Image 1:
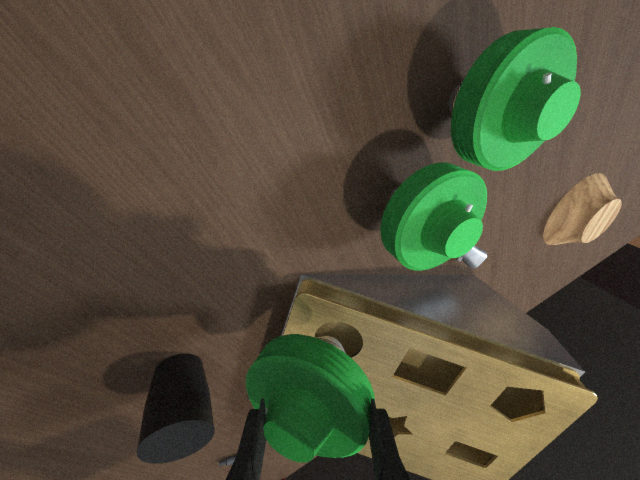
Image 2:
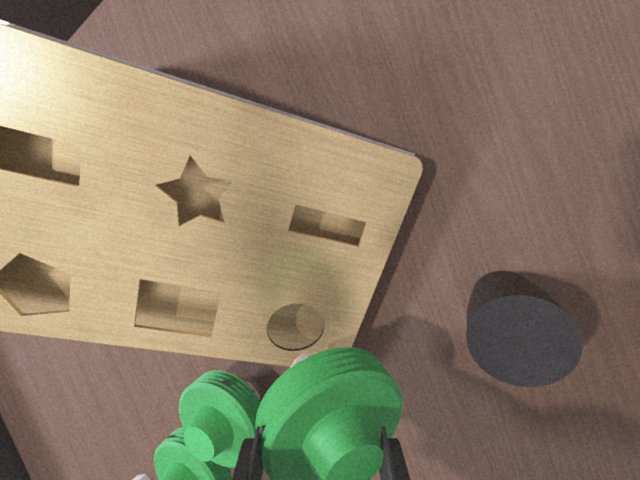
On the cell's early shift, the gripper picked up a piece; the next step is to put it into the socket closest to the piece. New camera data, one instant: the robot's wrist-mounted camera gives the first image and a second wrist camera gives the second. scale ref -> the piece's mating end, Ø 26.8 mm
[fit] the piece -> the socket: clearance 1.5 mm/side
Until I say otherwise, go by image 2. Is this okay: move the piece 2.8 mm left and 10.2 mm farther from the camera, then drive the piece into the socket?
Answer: No. That move goes the wrong way. Swing the piece's tail end 12 degrees left, pivoting on its tip. Shift the piece 2.8 mm left and 10.2 mm closer to the camera. Then push it straight in.
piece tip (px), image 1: [330, 346]
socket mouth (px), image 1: [338, 341]
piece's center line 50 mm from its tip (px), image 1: [290, 437]
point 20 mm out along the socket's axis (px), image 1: [335, 367]
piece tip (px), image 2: [306, 364]
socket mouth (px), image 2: [295, 328]
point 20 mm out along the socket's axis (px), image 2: [299, 355]
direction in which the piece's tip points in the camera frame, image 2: [-0.36, -0.35, 0.87]
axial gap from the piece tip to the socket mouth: 15.3 mm
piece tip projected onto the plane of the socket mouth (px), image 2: [303, 342]
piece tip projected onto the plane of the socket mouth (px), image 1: [332, 327]
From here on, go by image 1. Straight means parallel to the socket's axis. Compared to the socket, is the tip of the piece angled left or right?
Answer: Right.
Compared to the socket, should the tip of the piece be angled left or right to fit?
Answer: Left.
